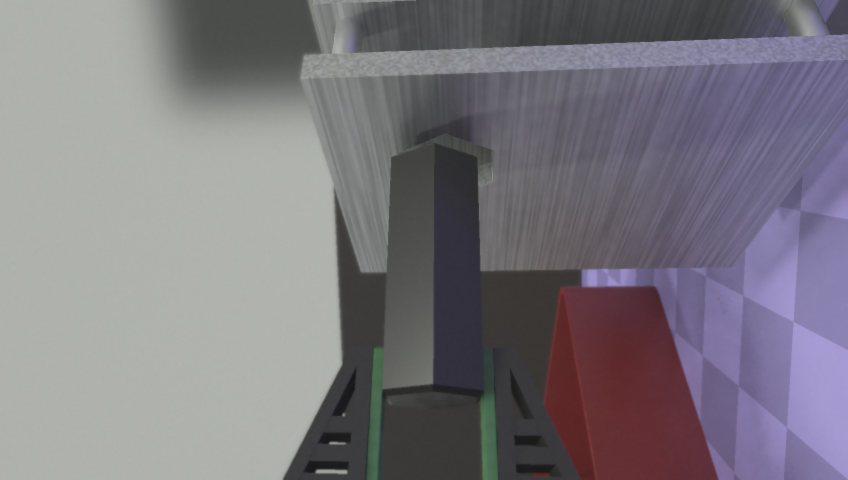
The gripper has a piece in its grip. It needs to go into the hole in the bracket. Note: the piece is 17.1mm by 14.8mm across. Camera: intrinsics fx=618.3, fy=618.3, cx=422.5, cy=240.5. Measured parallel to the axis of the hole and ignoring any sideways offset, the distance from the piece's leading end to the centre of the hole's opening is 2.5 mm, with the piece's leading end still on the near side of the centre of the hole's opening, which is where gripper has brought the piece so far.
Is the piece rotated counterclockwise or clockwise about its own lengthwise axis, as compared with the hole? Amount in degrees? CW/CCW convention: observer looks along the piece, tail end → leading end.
3° clockwise

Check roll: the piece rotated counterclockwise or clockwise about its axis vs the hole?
Clockwise

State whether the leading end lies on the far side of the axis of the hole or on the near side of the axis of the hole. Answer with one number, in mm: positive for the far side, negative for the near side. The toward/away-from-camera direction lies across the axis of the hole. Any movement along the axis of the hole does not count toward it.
-4.1

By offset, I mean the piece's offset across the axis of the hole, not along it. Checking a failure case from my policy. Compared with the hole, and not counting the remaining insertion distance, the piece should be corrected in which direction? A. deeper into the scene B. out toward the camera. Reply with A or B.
A

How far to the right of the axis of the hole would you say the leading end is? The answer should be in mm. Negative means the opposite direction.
-2.3

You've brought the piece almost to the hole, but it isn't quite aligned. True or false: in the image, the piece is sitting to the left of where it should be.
True

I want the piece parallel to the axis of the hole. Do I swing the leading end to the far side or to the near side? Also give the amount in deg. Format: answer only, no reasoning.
7° to the far side

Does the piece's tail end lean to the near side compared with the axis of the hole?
No

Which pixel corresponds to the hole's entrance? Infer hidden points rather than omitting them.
[446, 168]

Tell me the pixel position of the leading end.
[434, 165]

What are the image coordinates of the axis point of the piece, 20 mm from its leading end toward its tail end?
[433, 270]

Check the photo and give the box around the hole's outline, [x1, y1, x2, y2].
[398, 135, 493, 197]

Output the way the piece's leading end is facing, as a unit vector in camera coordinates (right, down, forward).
[0.01, -0.91, 0.41]

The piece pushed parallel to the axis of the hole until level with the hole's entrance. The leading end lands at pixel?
[434, 154]
